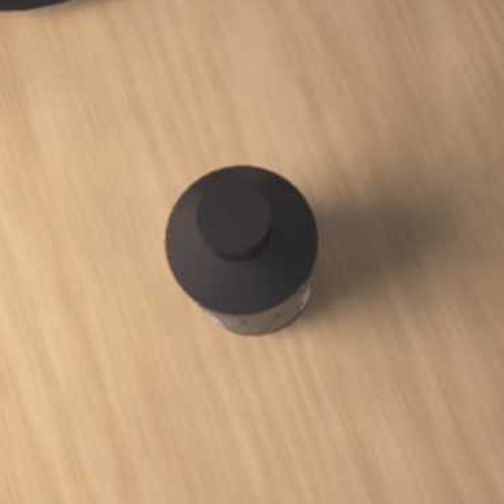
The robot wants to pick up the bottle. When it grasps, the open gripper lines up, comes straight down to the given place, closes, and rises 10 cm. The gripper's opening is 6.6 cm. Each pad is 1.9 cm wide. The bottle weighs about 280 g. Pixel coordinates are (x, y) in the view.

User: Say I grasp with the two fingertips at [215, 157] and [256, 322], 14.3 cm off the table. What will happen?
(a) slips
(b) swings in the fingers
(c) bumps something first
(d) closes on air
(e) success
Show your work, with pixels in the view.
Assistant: Way in: clear.
The fingers overlap it by 0.7 cm from their tips.
Width at the pads: 2.8 cm
Once gripped, the pads press on it head-on.
Weight: about 280 g
Center of mass: [247, 256], 0.2 cm horizontally from the middle of where it's gripped
The pads can hold that.
Answer: e
